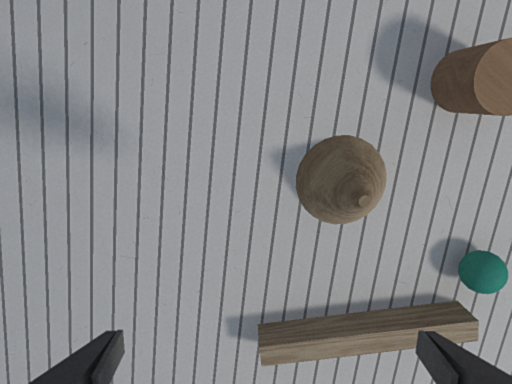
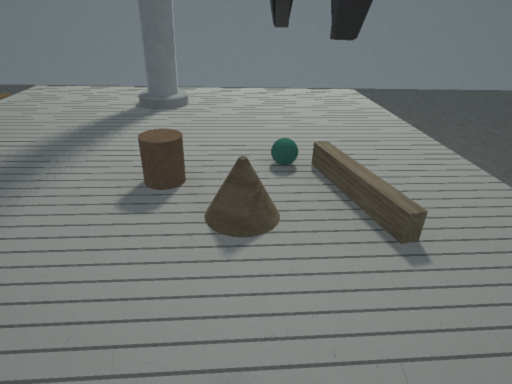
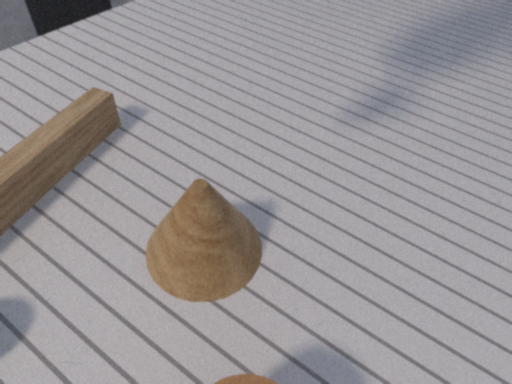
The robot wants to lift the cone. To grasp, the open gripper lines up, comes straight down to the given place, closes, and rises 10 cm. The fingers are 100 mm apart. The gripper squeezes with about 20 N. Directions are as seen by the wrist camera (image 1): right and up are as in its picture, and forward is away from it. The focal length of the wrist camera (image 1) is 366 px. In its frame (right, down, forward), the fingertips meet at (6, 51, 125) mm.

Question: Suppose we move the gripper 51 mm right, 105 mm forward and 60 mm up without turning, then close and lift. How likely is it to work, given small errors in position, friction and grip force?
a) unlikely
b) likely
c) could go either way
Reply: c

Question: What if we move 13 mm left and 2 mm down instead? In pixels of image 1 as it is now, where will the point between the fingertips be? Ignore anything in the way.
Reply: (234, 345)
